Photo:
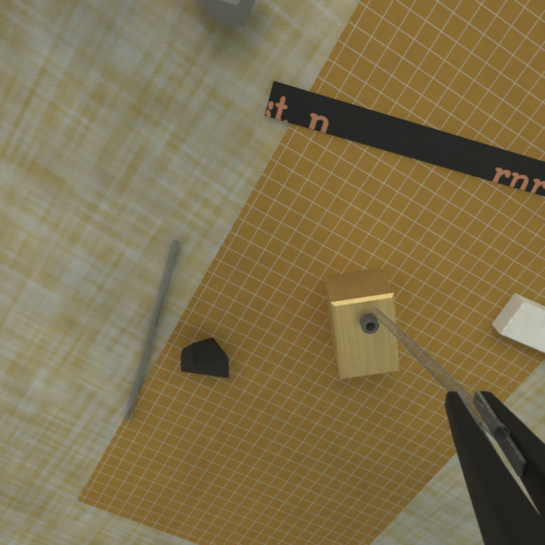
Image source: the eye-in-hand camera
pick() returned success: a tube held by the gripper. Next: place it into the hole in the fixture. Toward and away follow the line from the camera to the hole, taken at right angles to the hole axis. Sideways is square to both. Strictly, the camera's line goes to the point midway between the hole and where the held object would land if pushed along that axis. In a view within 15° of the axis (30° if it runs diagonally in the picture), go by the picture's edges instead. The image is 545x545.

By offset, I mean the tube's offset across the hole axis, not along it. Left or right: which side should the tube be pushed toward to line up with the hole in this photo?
left
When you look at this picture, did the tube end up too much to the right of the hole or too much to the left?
right
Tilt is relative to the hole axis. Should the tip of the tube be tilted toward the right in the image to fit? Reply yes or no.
yes
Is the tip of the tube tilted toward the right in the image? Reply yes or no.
no
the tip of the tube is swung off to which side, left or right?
left
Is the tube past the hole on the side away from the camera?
No
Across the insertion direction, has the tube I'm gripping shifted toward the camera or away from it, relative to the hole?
It has shifted toward the camera.
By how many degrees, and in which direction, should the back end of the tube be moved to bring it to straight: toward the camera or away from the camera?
13.4°, away from the camera
